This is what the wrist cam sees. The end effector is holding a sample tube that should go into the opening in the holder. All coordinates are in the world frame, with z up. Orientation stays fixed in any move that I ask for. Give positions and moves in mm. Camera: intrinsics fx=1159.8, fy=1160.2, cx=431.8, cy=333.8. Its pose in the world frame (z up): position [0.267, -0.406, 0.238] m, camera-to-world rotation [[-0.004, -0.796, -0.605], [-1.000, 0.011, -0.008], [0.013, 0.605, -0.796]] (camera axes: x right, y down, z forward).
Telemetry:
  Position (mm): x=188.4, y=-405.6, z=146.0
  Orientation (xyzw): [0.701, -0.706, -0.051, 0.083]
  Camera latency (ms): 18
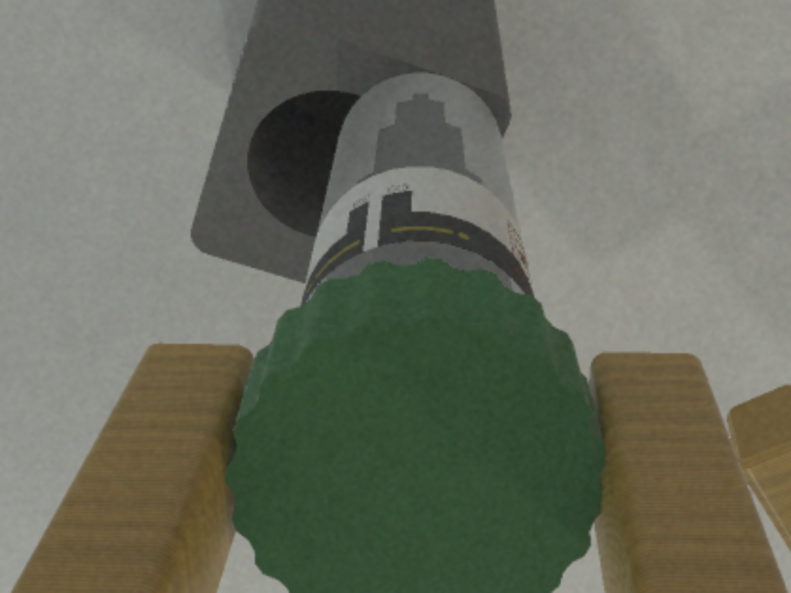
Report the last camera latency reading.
18 ms

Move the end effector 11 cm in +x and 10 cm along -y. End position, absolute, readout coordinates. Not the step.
x=298.4, y=-505.6, z=146.0

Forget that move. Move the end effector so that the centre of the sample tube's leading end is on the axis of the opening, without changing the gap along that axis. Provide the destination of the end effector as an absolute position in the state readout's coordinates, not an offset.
x=184.3, y=-390.4, z=146.0
